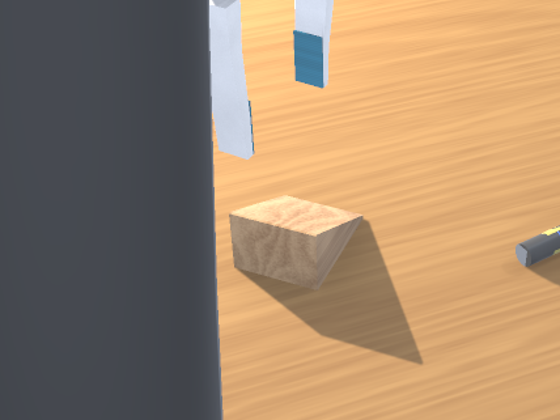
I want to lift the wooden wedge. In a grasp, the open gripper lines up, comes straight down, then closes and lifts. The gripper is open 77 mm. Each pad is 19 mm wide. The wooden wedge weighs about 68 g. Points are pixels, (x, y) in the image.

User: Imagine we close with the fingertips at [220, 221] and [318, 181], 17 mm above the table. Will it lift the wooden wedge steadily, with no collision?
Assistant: No.
